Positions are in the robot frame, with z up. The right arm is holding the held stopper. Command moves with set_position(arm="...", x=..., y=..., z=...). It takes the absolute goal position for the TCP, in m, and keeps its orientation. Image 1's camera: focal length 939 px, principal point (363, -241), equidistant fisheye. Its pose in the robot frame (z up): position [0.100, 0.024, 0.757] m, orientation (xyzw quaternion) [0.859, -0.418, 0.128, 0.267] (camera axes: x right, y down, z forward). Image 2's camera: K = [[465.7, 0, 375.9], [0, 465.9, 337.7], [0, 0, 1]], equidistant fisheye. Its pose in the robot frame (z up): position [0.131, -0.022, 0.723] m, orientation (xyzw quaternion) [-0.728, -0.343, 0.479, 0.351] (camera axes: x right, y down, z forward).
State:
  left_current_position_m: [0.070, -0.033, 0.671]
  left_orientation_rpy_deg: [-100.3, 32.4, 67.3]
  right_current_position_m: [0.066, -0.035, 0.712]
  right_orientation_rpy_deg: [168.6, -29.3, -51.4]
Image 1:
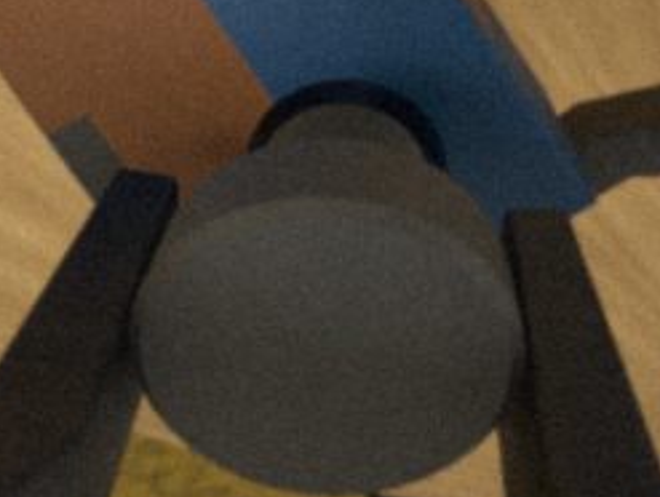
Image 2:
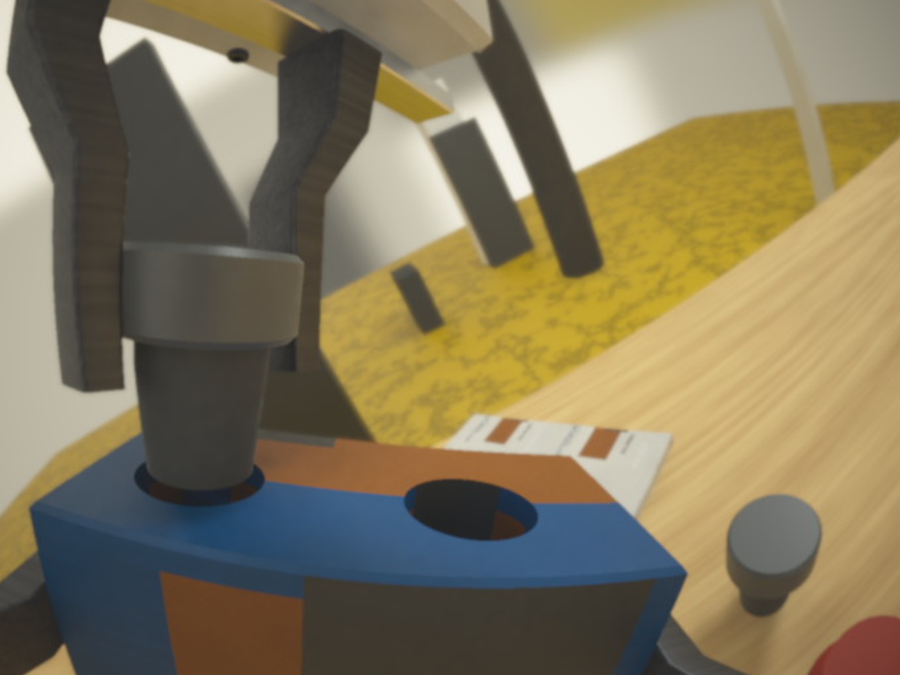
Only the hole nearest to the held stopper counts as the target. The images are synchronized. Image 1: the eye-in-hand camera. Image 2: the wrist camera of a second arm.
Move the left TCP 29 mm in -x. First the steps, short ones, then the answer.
Now at [0.070, -0.033, 0.671]
Move by [-0.029, 0.000, 0.000]
x: 0.070 - 0.029 = 0.041
y: -0.033 + 0.000 = -0.033
z: 0.671 + 0.000 = 0.671
Final answer: set_position(arm="left", x=0.041, y=-0.033, z=0.671)
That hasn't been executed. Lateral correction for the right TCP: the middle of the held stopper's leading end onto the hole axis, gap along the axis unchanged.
set_position(arm="right", x=0.066, y=-0.035, z=0.712)
